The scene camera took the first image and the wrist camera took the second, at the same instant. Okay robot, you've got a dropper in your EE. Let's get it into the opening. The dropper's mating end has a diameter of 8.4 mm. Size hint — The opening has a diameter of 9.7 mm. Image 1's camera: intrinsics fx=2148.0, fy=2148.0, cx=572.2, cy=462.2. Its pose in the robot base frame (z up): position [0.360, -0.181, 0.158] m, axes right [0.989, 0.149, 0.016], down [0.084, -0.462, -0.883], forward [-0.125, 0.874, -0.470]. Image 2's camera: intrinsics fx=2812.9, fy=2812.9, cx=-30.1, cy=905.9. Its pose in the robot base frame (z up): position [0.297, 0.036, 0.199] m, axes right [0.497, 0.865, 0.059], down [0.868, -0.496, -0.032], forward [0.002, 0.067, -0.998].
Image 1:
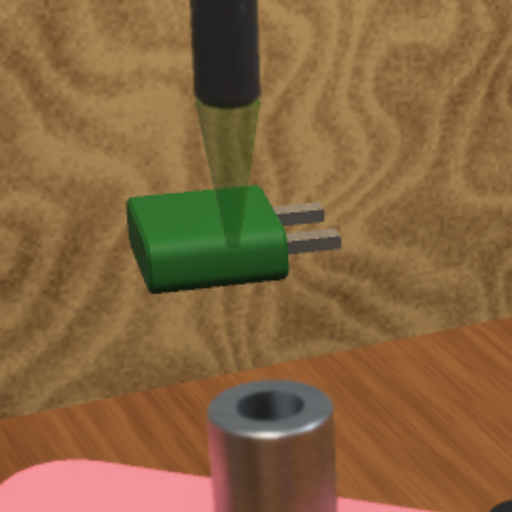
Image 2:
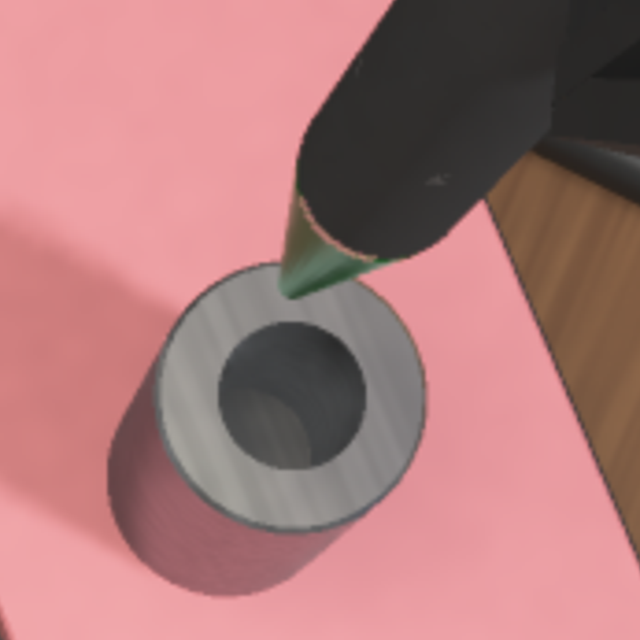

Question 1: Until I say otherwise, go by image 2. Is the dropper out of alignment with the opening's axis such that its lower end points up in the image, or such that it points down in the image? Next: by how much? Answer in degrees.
0°
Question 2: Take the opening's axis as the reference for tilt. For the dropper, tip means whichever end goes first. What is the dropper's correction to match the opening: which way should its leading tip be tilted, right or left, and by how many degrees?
Right, 2 degrees
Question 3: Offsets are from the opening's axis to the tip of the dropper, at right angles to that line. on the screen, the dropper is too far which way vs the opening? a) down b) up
b
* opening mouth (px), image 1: (270, 405)
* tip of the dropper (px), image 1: (233, 246)
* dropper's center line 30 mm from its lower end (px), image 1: (224, 26)
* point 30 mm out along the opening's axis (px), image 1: (258, 206)
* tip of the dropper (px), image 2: (292, 284)
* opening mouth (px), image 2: (292, 395)
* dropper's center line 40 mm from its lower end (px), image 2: (498, 31)
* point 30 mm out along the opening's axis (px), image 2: (389, 276)
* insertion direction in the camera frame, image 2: [-0.06, 0.03, 1.00]
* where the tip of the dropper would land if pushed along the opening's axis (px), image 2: (223, 384)
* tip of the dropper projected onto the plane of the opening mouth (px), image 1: (243, 415)
